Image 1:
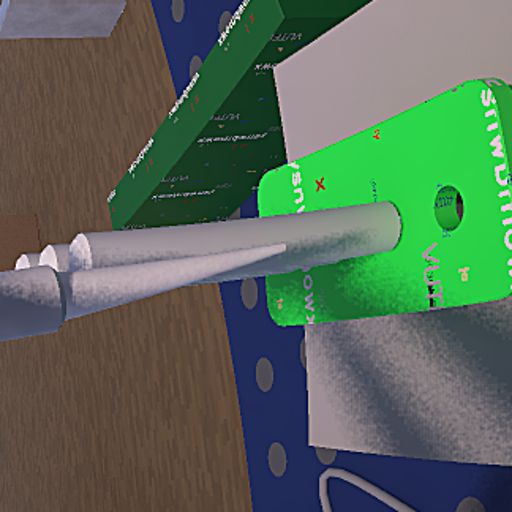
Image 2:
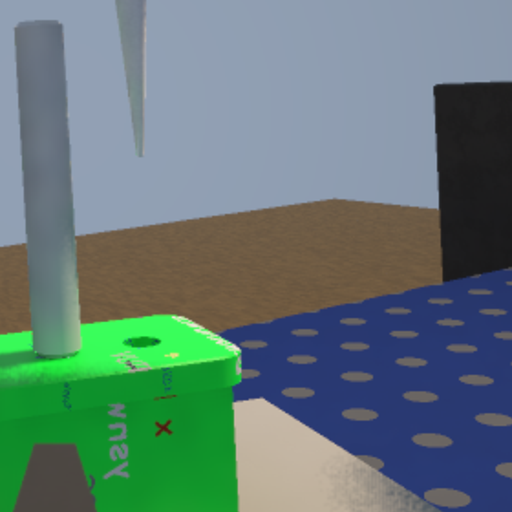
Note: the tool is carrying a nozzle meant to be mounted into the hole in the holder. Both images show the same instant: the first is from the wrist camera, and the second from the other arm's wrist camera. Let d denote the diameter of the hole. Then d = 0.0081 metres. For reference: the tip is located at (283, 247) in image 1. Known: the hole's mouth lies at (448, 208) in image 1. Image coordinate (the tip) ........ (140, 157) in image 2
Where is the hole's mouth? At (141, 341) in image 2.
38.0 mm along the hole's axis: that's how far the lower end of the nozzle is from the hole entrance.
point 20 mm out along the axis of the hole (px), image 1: (365, 222)
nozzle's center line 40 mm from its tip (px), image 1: (40, 300)
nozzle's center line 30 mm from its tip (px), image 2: (131, 8)
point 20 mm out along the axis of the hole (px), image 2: (136, 244)
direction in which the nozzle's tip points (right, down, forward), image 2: [0.07, 0.99, 0.13]
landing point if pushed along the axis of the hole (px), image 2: (150, 343)
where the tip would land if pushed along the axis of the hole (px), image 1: (454, 219)

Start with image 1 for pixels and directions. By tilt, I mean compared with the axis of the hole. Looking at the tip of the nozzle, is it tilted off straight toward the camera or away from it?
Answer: Toward

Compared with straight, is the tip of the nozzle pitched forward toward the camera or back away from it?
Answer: The tip is pitched forward toward the camera.

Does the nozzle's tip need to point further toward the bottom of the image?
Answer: Yes

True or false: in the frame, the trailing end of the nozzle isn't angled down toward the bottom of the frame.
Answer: False

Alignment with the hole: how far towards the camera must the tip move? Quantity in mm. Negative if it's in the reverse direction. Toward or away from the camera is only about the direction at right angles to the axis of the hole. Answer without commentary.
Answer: -1.3

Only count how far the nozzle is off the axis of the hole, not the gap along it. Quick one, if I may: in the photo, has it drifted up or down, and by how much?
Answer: Down, 2.0 mm
